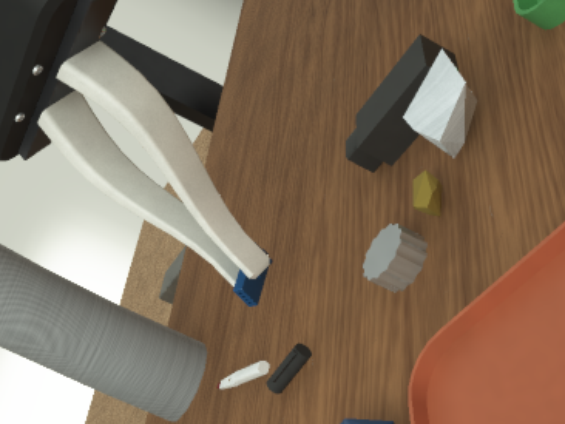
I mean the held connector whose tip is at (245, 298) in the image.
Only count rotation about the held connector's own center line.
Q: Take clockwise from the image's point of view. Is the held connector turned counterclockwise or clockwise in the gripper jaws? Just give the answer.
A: clockwise
